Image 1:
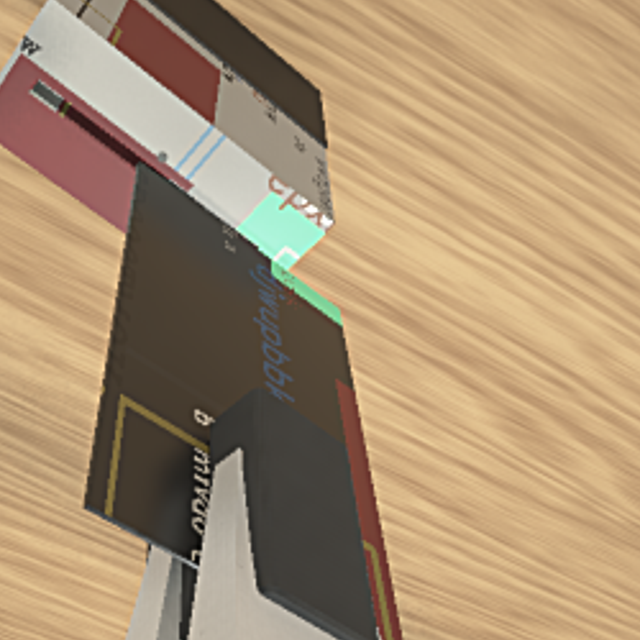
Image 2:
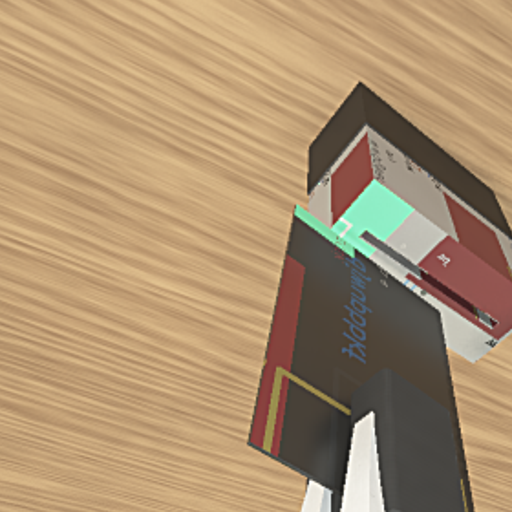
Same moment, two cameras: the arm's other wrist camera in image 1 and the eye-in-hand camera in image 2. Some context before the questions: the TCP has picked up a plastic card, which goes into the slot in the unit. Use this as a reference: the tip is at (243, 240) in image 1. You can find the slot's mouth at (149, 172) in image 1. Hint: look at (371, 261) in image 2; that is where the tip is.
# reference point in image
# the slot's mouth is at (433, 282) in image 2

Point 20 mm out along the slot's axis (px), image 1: (137, 218)
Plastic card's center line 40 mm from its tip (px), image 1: (250, 366)
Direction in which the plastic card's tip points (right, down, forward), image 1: [0.03, -0.63, 0.77]
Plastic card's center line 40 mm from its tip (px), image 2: (373, 349)
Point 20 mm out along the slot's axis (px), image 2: (443, 324)
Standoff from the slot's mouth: 5.5 mm
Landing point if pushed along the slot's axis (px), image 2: (370, 251)
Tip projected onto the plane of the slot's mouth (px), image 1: (244, 227)

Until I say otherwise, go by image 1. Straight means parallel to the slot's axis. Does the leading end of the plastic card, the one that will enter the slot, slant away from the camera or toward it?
toward

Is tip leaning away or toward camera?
toward

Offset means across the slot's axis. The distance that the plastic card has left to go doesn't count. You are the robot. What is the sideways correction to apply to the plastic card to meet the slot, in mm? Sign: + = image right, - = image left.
-21.0 mm

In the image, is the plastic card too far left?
No

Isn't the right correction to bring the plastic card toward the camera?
Yes

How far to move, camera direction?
8.9 mm toward the camera.

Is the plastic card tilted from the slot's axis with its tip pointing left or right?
Left

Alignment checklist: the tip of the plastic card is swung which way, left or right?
left

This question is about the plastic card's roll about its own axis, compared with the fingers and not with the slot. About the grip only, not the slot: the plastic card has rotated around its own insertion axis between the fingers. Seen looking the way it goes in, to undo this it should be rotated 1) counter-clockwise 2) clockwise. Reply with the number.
2

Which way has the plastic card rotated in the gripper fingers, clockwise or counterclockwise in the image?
Counterclockwise

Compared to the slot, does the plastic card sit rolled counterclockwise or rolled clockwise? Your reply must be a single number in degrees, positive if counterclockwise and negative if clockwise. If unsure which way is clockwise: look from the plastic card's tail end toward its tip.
-1.1
